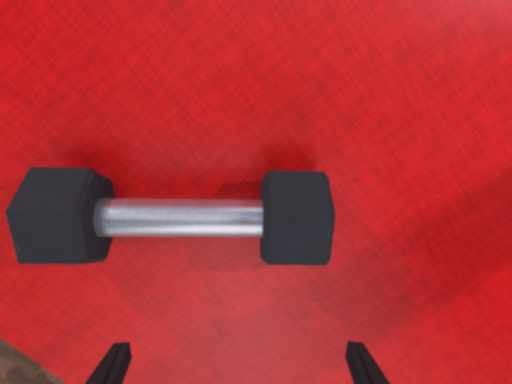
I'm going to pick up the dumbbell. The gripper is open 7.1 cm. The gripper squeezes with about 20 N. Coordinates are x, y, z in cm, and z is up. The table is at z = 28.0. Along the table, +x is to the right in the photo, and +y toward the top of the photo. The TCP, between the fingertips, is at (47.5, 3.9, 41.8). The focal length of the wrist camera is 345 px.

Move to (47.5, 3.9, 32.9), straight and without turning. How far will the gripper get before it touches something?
About 8.2 cm

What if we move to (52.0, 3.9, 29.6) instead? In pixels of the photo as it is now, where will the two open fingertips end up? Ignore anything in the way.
(255, 203) and (361, 205)

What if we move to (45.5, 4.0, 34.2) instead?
(135, 236) and (269, 237)
